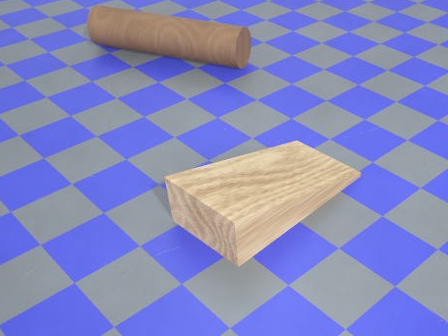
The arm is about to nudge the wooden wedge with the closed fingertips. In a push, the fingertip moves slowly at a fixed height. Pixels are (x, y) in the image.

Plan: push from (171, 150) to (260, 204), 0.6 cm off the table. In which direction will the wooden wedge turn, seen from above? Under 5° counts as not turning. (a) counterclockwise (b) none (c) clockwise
b
